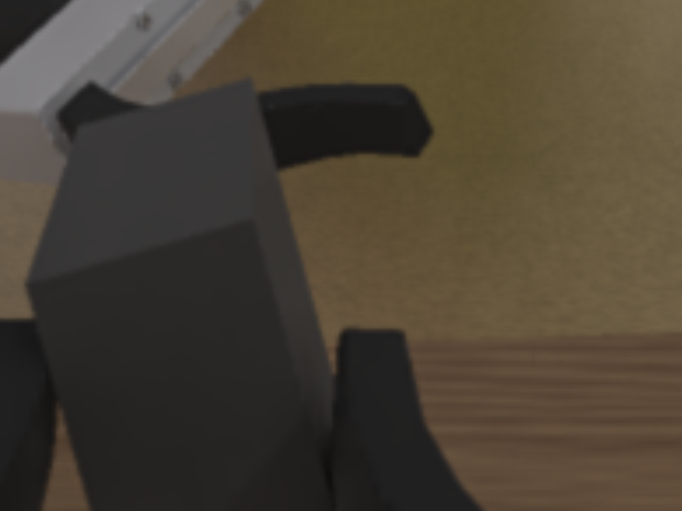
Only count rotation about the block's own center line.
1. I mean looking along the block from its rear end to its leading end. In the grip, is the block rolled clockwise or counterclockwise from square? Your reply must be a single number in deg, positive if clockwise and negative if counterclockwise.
-19
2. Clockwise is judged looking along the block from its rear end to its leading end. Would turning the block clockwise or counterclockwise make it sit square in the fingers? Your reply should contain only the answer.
Clockwise
